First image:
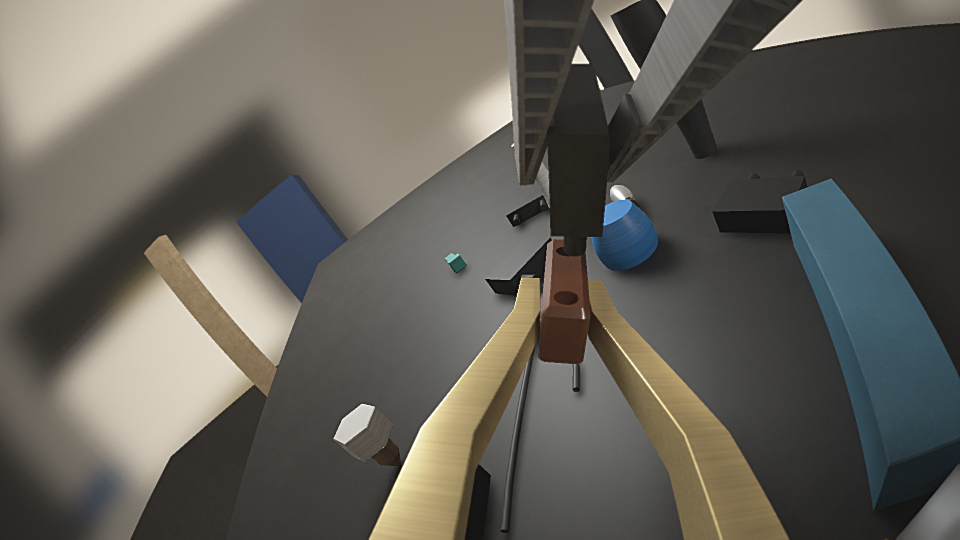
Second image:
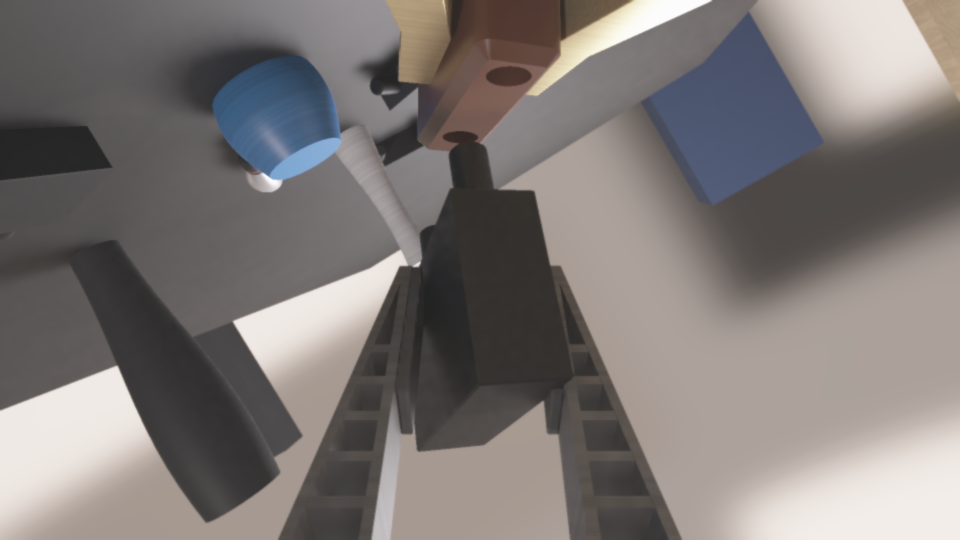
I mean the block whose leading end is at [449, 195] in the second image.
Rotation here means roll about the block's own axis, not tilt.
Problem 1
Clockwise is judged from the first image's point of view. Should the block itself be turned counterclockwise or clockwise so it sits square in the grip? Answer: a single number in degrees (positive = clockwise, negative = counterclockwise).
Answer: -15
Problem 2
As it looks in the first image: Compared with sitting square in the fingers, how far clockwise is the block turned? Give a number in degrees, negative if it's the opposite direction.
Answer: 15
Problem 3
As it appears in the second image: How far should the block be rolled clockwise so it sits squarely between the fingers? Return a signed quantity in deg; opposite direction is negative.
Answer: -15
